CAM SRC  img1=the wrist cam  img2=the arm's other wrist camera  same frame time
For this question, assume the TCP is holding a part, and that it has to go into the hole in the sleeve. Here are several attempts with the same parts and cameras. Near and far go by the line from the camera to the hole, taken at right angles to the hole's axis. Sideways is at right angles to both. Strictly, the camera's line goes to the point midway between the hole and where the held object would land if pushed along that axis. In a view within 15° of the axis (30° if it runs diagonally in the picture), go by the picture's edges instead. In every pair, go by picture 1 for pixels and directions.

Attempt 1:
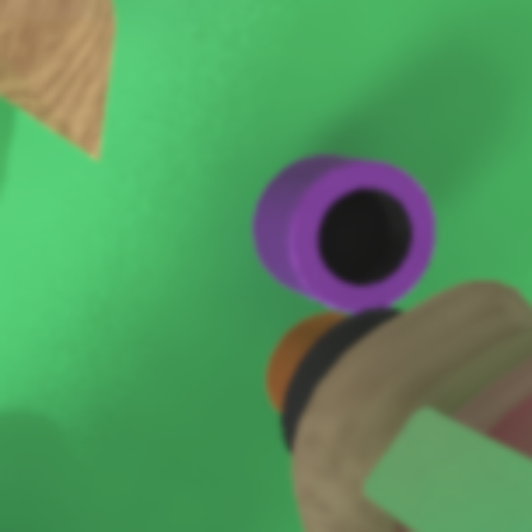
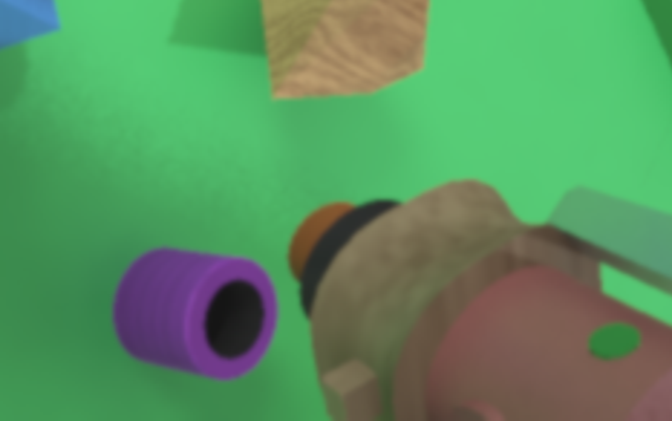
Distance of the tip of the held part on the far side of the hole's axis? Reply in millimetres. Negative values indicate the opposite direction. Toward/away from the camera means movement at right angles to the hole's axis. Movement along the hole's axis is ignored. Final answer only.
-9.4
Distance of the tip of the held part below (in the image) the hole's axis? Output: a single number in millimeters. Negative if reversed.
14.4
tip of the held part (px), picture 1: (313, 364)

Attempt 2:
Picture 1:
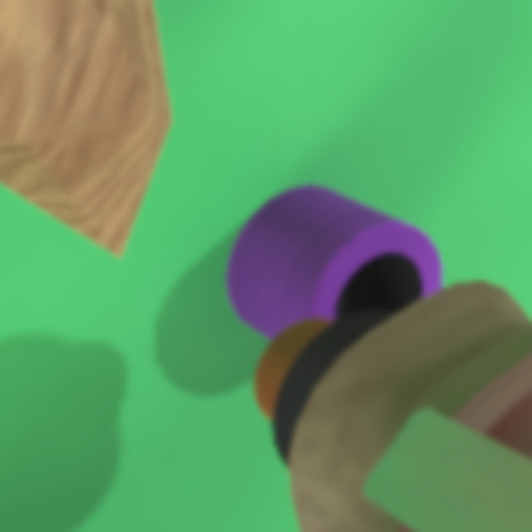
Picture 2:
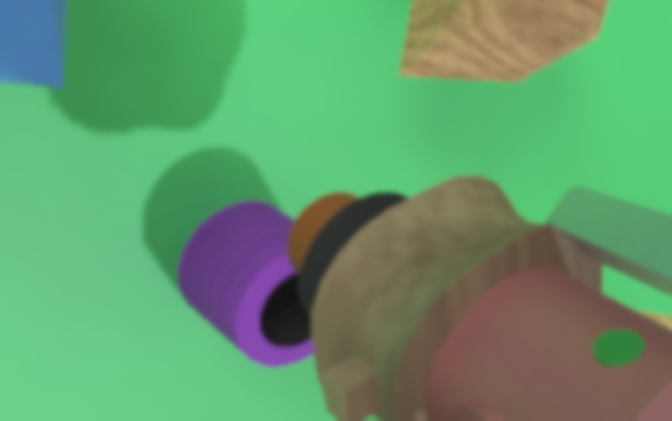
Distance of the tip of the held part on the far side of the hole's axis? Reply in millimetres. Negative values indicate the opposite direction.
-9.9
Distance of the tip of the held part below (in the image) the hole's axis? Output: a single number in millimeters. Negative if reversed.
9.5
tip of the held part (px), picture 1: (300, 369)

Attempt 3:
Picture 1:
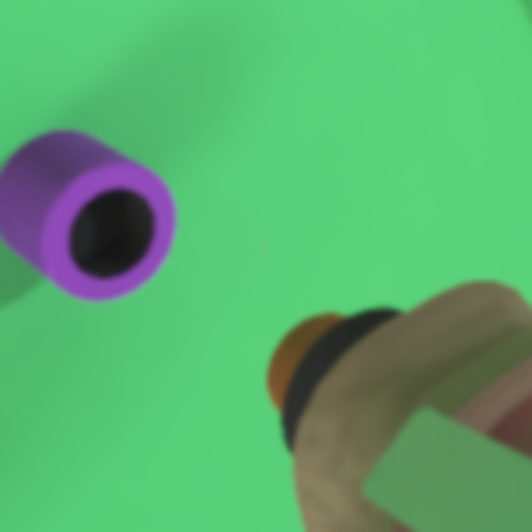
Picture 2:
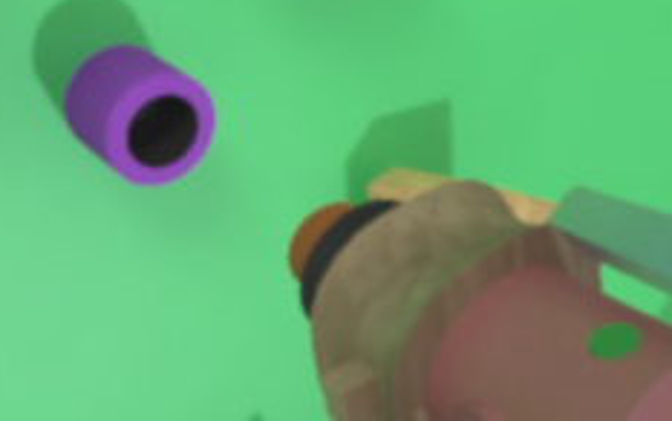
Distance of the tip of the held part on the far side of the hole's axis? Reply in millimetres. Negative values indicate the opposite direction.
0.0
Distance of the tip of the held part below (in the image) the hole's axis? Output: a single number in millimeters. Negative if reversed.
0.0
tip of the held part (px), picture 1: (313, 364)

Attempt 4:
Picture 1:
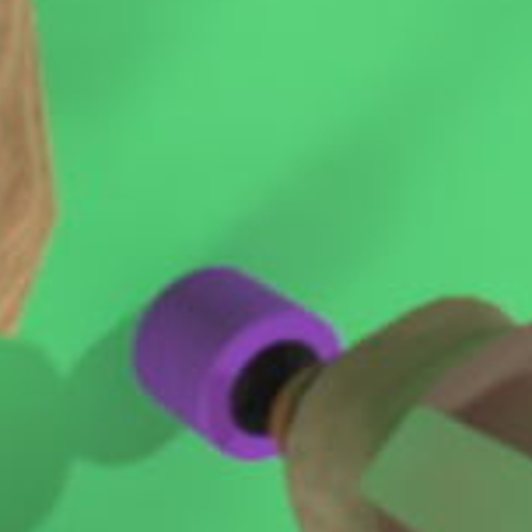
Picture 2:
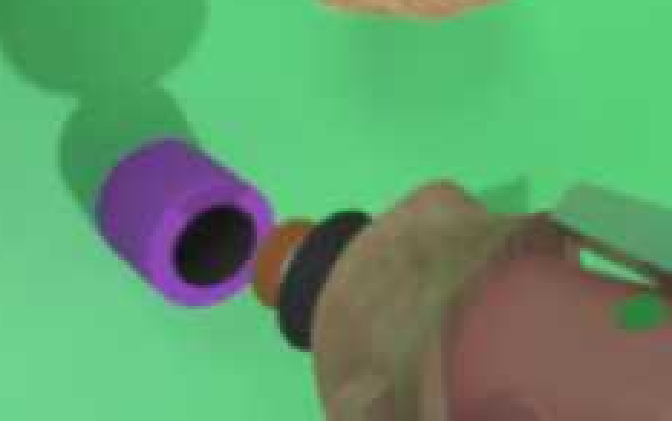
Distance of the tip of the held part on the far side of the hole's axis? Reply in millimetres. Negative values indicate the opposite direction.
-3.5
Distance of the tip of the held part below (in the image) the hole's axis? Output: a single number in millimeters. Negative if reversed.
-0.1
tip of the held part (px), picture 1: (319, 416)
